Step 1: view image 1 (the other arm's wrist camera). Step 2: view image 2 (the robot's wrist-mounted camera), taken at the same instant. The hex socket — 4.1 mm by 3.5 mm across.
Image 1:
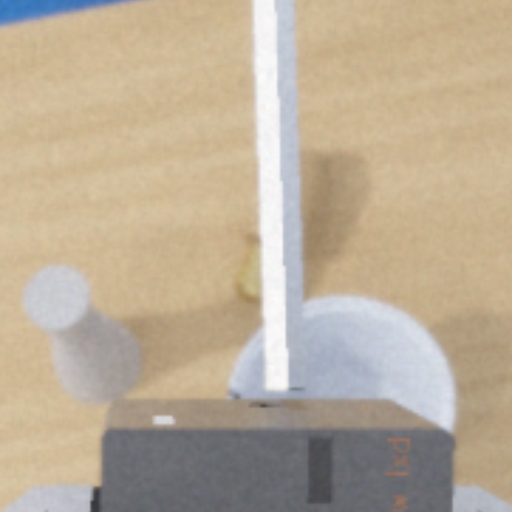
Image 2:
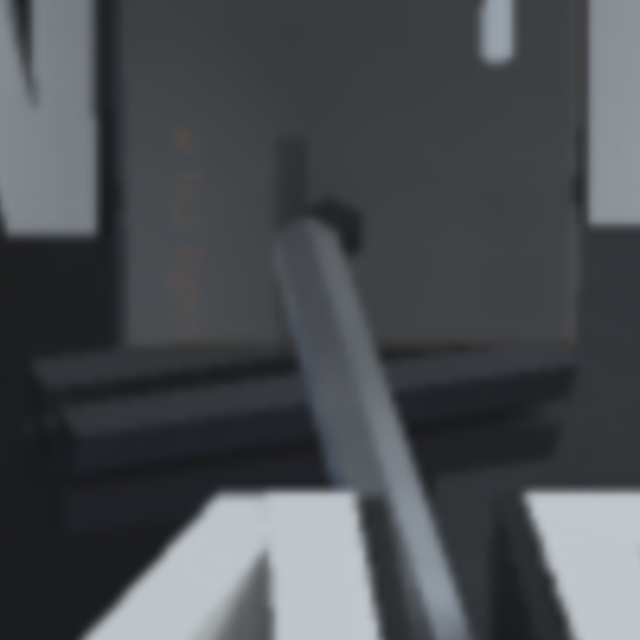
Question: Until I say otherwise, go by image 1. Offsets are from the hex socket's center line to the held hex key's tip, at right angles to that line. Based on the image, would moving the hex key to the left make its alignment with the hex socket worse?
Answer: No
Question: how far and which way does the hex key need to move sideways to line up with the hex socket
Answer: 1.4 mm left
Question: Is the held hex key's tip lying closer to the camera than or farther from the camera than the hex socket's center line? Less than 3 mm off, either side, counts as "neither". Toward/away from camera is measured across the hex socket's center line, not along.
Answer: neither
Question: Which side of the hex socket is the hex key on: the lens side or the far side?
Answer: the far side
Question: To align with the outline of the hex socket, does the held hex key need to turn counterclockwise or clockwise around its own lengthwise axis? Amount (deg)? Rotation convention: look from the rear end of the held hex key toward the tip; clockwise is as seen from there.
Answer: 1° counterclockwise
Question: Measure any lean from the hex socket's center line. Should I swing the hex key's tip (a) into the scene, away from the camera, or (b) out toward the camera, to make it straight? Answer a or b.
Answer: a
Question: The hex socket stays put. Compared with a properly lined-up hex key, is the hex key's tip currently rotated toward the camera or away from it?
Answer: The tip is rotated 2° toward the camera.
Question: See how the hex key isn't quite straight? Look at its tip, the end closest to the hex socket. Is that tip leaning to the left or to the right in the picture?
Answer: Right
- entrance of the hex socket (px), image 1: (269, 405)
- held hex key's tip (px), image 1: (286, 390)
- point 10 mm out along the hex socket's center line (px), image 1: (270, 283)
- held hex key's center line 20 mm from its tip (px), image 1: (277, 146)
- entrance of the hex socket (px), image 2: (330, 232)
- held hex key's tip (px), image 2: (304, 247)
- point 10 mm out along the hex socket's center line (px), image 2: (337, 274)
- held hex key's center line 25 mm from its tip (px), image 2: (345, 384)
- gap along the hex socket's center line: 1.2 mm
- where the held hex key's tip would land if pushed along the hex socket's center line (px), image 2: (303, 242)
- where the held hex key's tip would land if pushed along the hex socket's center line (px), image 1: (285, 404)
